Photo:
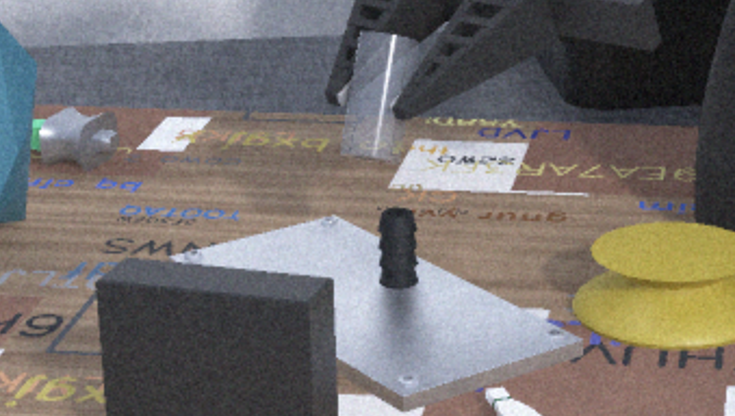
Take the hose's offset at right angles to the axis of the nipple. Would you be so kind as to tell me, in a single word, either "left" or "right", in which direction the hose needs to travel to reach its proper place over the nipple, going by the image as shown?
right
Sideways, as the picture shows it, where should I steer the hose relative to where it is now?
Further right
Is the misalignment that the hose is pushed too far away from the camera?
Yes
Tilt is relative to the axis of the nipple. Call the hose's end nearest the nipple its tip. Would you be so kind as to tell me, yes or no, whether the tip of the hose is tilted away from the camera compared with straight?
No
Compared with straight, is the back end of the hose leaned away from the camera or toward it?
Away from the camera
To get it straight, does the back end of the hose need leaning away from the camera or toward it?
Toward the camera
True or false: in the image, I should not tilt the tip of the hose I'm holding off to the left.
True
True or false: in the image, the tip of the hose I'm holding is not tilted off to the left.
False
